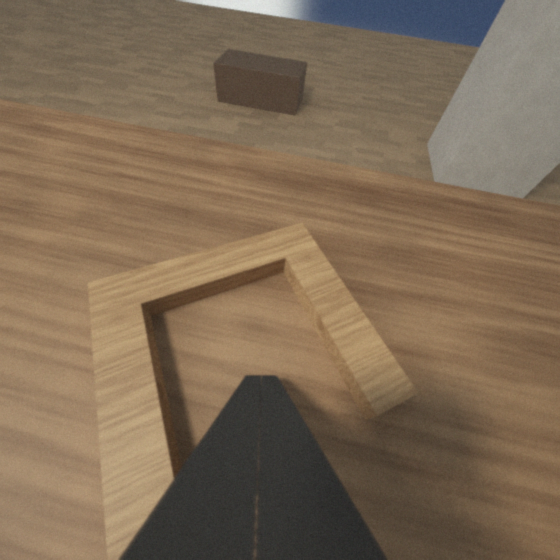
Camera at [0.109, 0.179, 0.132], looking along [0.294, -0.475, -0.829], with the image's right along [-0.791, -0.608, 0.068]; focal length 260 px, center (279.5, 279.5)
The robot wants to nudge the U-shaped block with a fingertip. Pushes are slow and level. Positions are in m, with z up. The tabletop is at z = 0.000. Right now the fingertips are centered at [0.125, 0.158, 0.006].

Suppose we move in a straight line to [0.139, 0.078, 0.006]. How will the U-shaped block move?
It slides, and turns counterclockwise by about 20° (seen from above).

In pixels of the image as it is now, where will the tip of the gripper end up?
[326, 263]

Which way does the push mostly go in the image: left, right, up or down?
up

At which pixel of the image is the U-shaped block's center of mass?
[233, 319]

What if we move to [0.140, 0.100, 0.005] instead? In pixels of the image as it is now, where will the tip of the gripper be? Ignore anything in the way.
[304, 286]
